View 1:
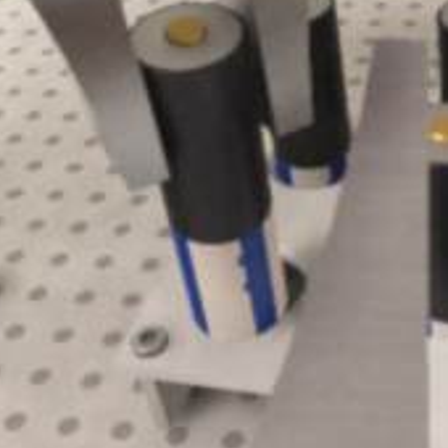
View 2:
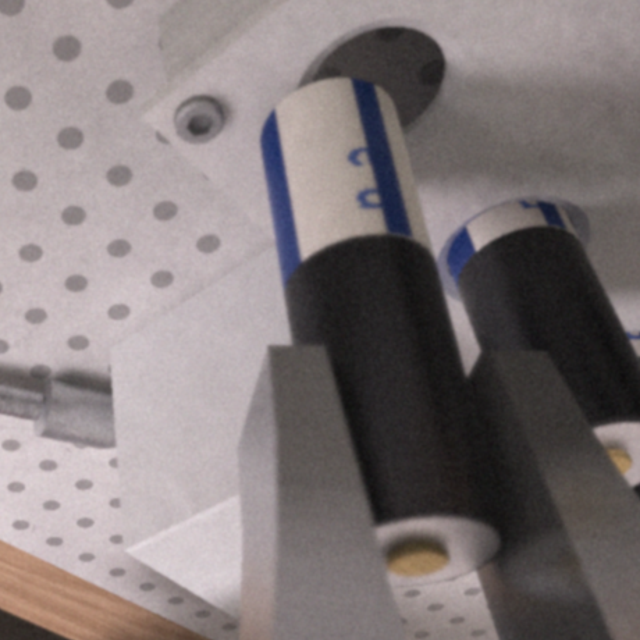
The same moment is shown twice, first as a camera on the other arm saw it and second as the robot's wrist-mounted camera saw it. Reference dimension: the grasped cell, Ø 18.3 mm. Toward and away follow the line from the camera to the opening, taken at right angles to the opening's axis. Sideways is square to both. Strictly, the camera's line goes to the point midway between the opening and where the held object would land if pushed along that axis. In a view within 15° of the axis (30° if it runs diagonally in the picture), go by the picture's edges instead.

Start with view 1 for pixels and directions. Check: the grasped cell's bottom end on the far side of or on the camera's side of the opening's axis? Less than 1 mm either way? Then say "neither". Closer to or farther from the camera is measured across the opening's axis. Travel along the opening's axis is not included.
camera's side
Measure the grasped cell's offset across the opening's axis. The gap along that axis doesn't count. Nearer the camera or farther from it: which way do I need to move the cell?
Farther from it.
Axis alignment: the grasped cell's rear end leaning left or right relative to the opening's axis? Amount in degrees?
1 degree right
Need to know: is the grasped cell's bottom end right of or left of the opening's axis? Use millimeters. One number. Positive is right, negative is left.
-5
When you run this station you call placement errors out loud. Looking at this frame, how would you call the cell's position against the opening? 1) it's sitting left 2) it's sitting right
1
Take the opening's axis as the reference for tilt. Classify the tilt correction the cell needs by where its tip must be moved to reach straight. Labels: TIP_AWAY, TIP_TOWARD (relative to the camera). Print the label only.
TIP_TOWARD
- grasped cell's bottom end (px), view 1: (239, 303)
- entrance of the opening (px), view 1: (258, 280)
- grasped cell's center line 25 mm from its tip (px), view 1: (222, 216)
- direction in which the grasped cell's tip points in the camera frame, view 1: [0.00, 0.74, 0.67]
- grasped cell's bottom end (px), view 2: (326, 130)
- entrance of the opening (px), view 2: (378, 96)
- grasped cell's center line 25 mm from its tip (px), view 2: (355, 266)
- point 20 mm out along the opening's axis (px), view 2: (412, 188)
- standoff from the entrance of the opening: 1 mm
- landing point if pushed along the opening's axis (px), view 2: (325, 125)
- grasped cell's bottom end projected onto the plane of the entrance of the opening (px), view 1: (240, 307)
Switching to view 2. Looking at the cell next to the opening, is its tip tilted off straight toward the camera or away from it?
Its tip is tilted off toward the camera.
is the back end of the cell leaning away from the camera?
yes
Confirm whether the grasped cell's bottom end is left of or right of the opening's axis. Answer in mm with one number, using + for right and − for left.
-8
